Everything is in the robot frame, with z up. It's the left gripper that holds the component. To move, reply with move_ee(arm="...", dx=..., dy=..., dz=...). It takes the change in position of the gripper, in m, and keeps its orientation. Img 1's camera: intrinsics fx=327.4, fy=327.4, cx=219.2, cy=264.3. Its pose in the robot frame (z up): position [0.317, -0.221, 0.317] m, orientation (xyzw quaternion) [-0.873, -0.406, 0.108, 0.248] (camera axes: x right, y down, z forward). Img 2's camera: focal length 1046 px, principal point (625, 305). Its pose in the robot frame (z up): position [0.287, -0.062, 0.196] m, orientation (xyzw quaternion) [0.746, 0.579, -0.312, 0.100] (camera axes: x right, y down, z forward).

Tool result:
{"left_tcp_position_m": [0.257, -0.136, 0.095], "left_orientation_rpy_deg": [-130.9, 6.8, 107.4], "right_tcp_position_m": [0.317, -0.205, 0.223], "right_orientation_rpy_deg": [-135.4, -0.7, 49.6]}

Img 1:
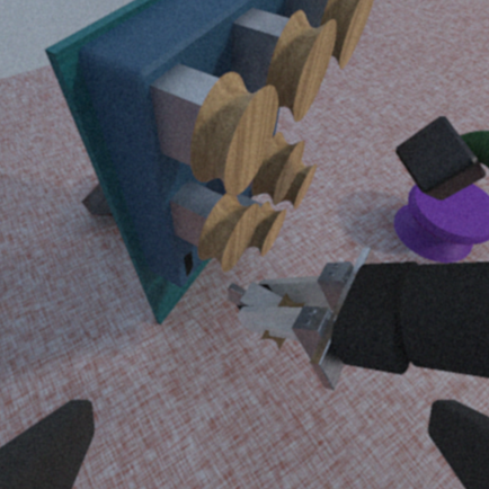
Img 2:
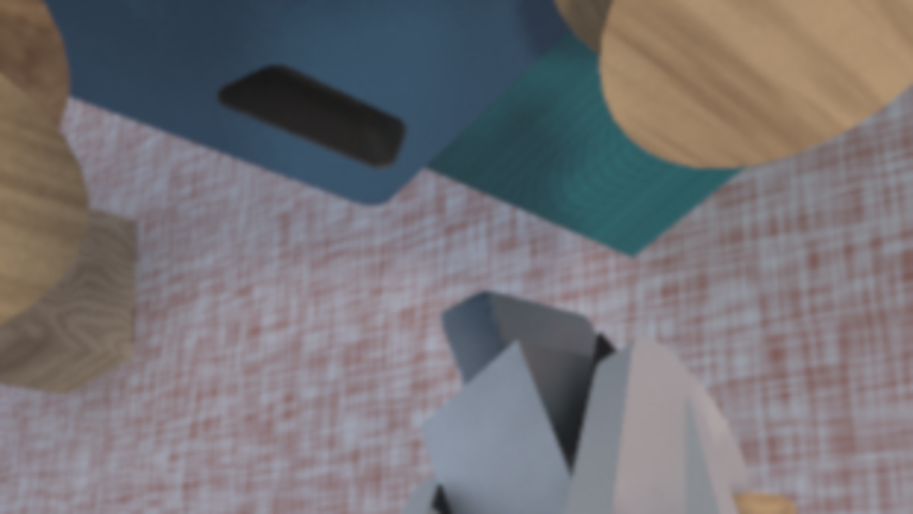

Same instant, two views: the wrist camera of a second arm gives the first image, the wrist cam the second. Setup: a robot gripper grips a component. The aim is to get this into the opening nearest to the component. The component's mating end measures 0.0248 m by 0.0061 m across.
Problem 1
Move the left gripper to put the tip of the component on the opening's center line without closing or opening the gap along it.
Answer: move_ee(arm="left", dx=0.002, dy=-0.005, dz=0.018)
